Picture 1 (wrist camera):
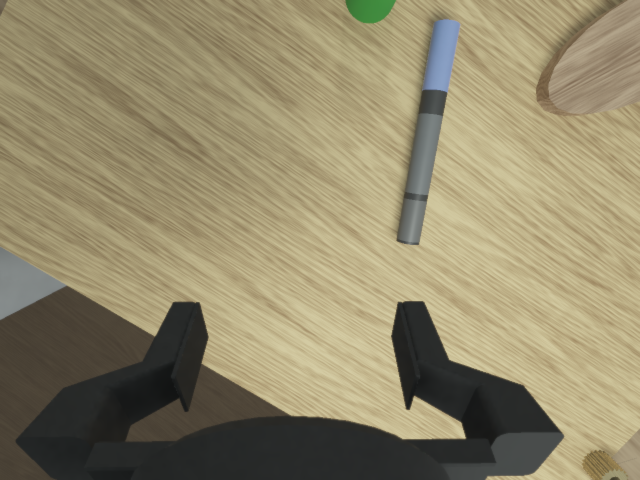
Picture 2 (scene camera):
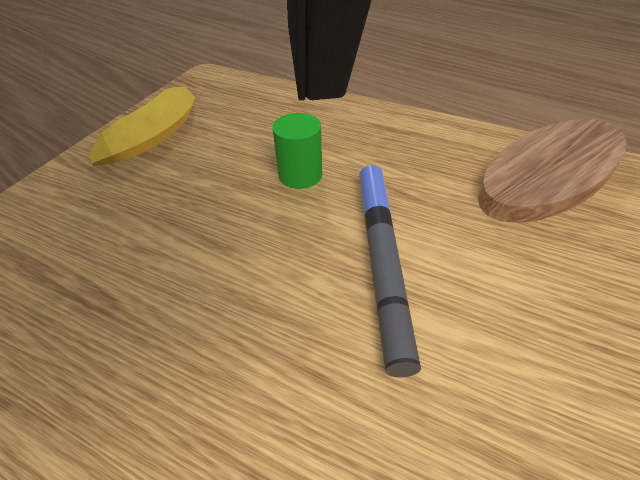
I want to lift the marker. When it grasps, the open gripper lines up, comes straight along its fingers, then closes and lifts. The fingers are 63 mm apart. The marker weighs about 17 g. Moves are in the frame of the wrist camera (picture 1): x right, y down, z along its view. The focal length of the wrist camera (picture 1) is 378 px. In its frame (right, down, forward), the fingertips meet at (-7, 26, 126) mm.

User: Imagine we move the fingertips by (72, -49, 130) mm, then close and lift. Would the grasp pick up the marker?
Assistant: Yes

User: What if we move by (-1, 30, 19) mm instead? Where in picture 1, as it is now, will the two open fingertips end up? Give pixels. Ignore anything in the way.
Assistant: (217, 386) and (381, 385)

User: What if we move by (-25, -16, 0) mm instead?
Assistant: (129, 270) and (319, 270)

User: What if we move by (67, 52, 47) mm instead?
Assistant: (383, 412) and (520, 411)
